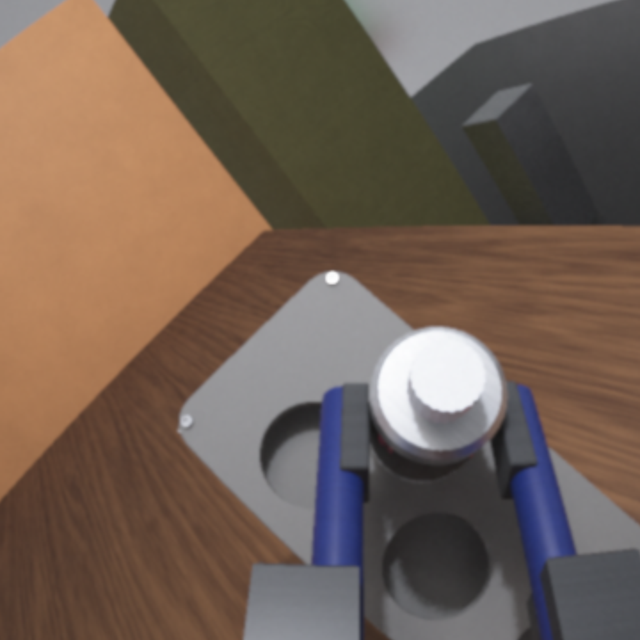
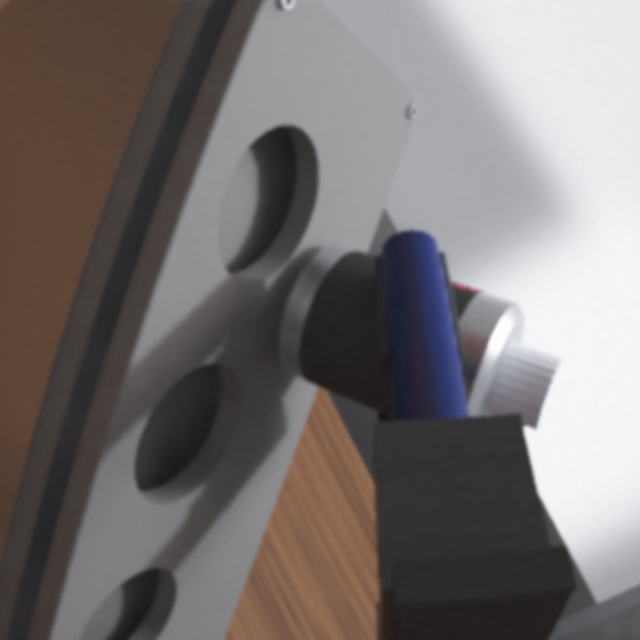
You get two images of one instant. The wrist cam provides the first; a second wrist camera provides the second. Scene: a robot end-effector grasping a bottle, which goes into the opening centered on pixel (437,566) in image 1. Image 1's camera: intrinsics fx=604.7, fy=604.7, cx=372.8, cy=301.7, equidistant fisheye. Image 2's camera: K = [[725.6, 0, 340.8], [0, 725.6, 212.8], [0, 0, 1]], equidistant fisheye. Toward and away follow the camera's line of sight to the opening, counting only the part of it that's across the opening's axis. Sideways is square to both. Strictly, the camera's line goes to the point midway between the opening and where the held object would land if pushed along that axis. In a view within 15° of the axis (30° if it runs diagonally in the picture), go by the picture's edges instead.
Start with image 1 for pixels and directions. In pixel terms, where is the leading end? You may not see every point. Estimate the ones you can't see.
(420, 431)
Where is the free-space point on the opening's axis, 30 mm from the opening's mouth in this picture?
(451, 574)
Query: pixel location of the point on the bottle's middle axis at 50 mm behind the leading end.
(441, 389)
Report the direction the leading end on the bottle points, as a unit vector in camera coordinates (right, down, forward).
[-0.03, 0.41, 0.91]
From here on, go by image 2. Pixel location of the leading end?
(311, 308)
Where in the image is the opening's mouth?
(191, 435)
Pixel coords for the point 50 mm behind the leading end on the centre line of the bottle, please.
(502, 377)
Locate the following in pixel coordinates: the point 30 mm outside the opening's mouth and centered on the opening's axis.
(302, 498)
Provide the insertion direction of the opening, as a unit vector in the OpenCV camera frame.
[-0.84, -0.28, 0.47]
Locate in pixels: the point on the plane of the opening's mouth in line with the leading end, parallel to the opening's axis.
(304, 305)
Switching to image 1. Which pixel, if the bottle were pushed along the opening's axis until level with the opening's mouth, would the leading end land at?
(419, 432)
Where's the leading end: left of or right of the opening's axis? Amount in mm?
Left, 5.1 mm
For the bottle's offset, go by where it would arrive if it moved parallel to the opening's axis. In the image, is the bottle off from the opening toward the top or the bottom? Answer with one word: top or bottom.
top
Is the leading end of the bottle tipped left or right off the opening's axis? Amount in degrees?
0°
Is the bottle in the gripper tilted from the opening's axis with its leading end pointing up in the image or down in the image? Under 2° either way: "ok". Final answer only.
Down
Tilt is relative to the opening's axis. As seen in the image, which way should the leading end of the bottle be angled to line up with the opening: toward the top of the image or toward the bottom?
top
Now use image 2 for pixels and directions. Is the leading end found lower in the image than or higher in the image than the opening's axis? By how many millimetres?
Higher, 39.2 mm
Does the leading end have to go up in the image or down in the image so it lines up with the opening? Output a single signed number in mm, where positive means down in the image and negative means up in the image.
39.2
